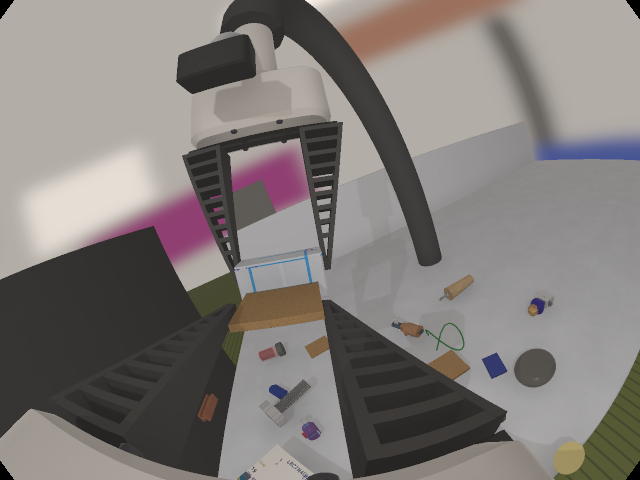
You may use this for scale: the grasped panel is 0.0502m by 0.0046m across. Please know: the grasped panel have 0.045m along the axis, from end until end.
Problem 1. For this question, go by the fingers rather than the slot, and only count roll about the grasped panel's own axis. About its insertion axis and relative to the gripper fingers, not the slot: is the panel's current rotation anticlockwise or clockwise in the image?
anticlockwise
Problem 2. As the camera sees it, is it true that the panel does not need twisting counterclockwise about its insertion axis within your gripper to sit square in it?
Yes
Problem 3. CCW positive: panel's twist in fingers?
+7.4°
